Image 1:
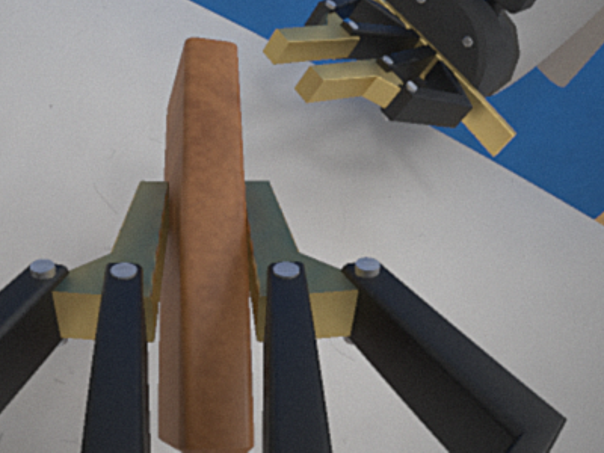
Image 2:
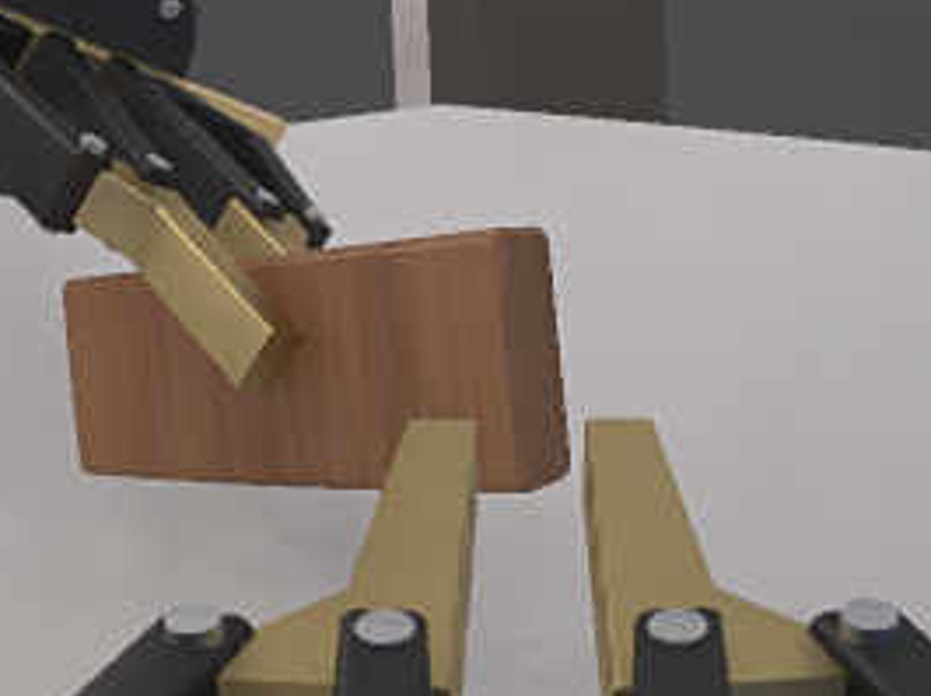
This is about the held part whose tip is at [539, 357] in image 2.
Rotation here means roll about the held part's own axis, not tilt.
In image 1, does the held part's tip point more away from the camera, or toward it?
away
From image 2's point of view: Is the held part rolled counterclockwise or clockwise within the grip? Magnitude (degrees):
counterclockwise, 11.8°
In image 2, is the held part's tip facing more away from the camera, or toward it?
toward
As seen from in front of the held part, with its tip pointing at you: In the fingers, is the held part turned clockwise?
no
